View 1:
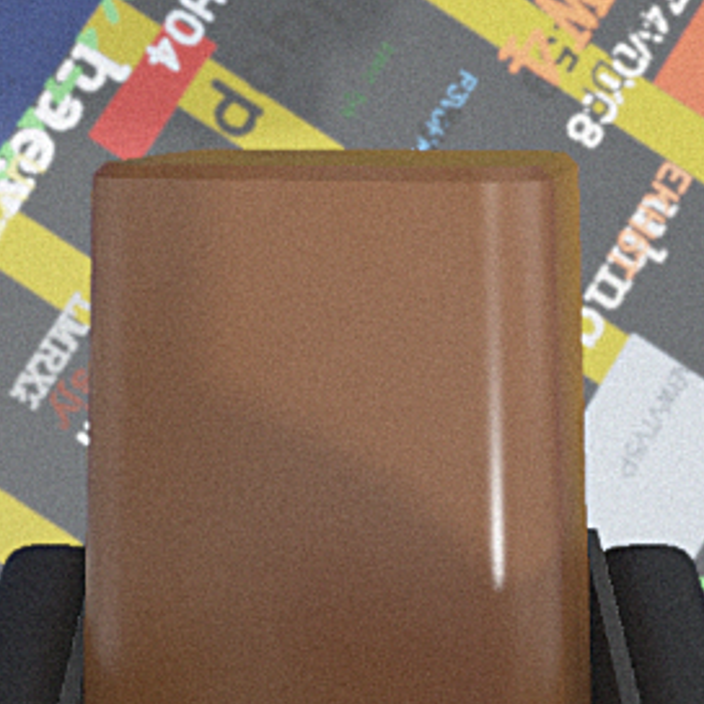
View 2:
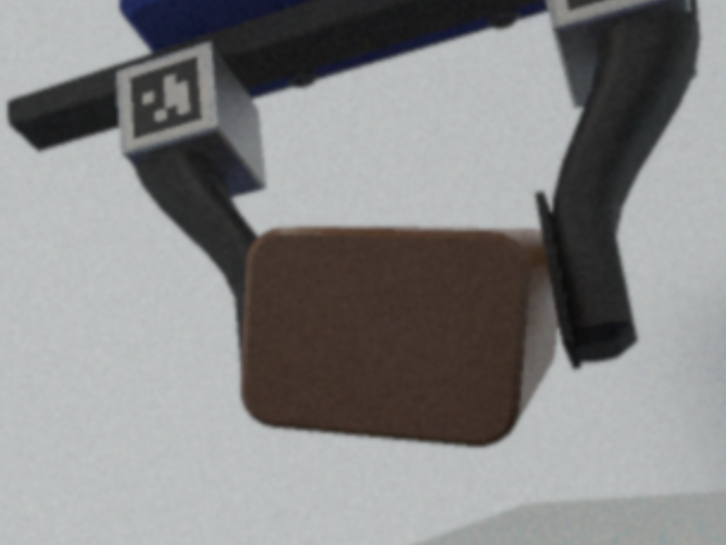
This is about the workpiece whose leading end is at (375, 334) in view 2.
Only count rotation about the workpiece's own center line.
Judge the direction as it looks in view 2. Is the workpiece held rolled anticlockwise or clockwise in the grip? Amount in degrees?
Clockwise, 15°
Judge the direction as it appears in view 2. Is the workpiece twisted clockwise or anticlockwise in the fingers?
Clockwise
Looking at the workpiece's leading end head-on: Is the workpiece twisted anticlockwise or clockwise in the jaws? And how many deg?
Clockwise, 15°
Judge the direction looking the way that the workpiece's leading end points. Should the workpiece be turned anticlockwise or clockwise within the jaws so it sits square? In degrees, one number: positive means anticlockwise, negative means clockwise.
-15
